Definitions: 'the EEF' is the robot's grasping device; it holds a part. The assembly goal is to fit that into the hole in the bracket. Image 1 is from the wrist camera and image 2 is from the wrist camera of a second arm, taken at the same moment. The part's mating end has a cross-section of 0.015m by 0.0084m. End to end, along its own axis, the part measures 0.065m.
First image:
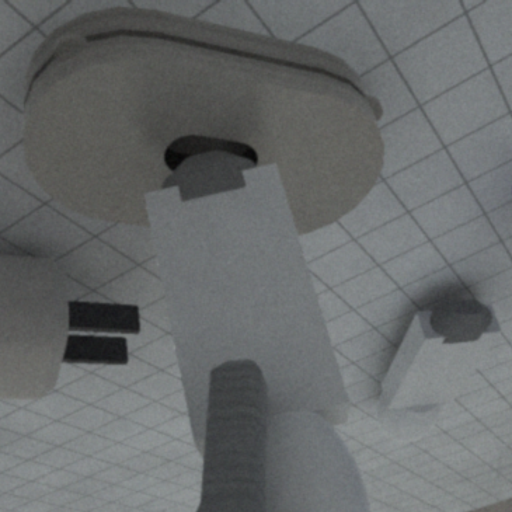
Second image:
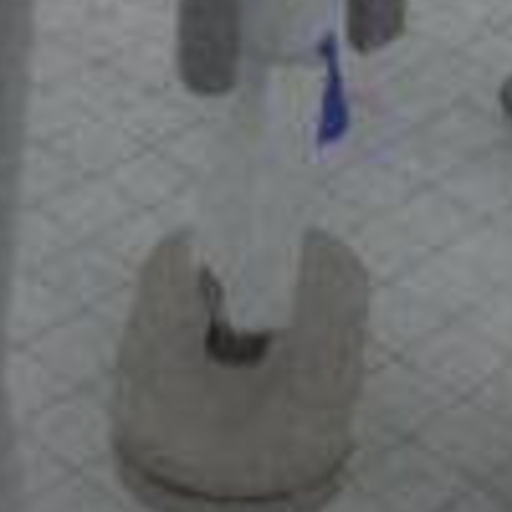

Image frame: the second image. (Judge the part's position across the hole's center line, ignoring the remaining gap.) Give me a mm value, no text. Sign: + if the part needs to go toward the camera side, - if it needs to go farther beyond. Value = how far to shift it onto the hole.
-1

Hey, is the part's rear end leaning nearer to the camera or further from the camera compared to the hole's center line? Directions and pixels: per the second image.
further

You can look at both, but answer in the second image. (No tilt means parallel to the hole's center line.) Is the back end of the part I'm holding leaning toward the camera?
No.

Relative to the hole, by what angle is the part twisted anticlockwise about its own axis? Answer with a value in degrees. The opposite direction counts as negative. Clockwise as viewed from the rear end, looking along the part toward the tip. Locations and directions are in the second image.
26

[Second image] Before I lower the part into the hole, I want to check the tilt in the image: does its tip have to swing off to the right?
Yes

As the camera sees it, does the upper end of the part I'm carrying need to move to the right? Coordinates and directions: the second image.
No

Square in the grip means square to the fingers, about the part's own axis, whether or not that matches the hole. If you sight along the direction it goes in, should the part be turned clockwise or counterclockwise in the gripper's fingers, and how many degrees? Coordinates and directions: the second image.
Counterclockwise, 6 degrees

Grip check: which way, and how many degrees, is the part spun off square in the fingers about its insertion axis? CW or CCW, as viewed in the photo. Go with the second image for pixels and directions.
CW 6°

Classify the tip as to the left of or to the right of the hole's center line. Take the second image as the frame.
left

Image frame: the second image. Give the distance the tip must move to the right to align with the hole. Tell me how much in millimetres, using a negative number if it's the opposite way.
1

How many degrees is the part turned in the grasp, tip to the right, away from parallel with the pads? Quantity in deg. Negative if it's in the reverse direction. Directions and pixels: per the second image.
-11
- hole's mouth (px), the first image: (211, 159)
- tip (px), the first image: (205, 161)
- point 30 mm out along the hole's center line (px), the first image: (239, 318)
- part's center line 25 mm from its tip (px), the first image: (240, 299)
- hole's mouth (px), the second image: (238, 333)
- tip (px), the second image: (233, 330)
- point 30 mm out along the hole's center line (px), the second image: (251, 150)
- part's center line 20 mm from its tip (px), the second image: (249, 203)
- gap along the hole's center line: 2 mm
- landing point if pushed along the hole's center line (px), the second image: (232, 339)
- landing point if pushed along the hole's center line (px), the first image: (204, 154)

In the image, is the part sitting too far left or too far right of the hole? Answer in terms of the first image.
Left

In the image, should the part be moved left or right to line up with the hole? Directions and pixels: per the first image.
Right
